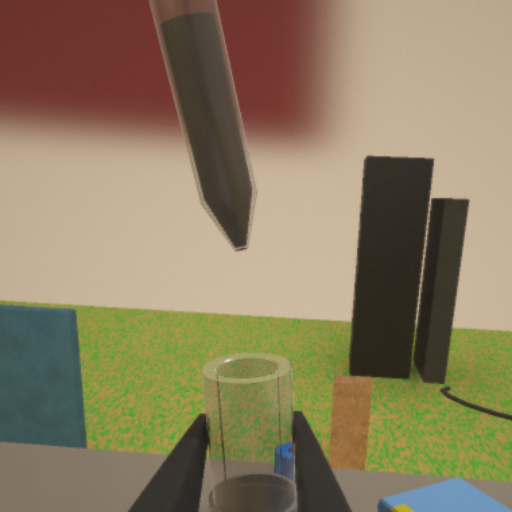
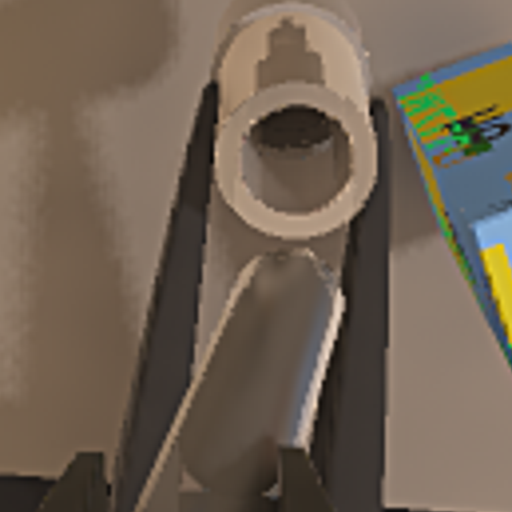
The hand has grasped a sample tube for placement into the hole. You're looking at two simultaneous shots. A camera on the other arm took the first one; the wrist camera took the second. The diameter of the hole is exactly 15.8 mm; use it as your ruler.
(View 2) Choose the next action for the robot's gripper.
Swing the sample tube's rear end 10° right, pivoting on its tip. Move the sample tube 2.3 mm towards the camera. Then guide it straight in.
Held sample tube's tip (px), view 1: (241, 249)
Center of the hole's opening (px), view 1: (247, 366)
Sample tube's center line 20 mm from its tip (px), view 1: (219, 158)
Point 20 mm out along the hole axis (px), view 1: (242, 288)
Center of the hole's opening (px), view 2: (296, 161)
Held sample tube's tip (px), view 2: (303, 261)
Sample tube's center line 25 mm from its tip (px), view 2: (269, 353)
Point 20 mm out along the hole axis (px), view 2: (300, 214)
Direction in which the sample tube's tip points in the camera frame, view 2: [0.17, -0.43, 0.88]
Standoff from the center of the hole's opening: 29.6 mm
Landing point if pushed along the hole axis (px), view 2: (297, 177)
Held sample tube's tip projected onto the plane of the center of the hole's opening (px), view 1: (248, 369)
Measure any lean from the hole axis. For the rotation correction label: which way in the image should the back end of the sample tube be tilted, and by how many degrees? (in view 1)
Right, 10°
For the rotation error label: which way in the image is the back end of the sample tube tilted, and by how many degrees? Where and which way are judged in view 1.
Left, 10°
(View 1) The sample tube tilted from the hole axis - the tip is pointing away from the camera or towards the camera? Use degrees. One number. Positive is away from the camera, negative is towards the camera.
1
